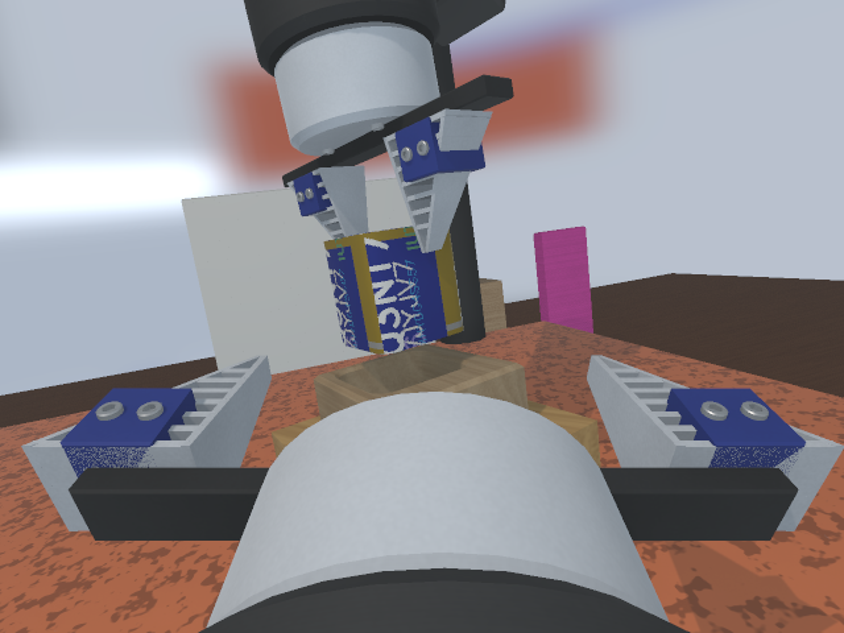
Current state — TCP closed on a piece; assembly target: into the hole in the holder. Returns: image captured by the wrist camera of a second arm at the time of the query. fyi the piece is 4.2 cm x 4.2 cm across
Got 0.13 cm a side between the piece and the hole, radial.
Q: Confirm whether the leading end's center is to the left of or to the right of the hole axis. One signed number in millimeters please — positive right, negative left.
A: 3

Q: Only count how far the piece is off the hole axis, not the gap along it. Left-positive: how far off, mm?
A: -3 mm

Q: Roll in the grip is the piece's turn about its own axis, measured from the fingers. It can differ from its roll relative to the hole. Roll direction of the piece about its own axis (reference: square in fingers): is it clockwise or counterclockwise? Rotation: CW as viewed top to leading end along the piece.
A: Clockwise

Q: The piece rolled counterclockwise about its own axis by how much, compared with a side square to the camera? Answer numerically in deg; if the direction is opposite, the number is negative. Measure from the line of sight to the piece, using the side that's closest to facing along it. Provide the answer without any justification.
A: 30

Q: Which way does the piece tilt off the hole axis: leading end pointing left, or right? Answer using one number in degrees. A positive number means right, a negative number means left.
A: 1

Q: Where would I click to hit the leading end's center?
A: (402,336)

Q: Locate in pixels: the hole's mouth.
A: (400,368)

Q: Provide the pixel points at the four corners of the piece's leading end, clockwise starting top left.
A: (338,344), (415,322), (469,329), (385,356)

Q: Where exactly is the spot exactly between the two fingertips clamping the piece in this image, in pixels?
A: (393,256)

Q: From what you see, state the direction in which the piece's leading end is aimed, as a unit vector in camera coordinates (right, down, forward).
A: [0.15, 0.97, 0.17]

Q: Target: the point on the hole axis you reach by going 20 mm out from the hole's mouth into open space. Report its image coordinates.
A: (393,323)

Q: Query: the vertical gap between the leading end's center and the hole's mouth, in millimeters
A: 13

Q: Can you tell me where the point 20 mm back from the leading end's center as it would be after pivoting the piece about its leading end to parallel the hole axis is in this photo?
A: (395,291)

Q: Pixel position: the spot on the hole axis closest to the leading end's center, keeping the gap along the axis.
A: (396,340)
